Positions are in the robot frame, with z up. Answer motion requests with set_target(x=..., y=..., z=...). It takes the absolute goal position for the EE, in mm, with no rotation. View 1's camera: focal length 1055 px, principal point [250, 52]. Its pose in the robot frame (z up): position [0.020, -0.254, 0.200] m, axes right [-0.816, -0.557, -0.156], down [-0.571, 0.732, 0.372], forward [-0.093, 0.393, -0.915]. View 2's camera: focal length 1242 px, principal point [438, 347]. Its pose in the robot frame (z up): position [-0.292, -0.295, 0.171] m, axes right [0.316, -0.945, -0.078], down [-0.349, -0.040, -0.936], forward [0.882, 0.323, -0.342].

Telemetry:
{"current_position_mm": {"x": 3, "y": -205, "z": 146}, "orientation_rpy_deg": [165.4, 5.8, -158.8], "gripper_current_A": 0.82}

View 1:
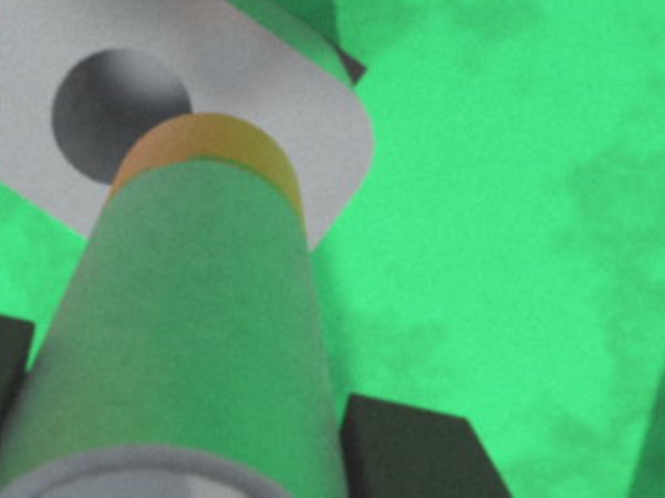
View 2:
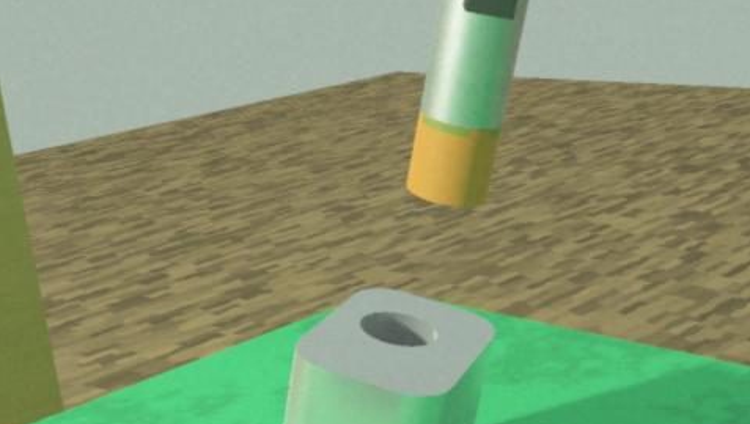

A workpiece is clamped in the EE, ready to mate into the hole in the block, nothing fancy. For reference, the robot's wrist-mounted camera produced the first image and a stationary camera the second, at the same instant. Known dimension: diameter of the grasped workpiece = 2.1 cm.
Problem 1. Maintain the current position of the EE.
set_target(x=3, y=-205, z=146)
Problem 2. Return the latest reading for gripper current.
0.82 A
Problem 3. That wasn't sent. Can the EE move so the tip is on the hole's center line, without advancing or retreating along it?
set_target(x=15, y=-196, z=149)
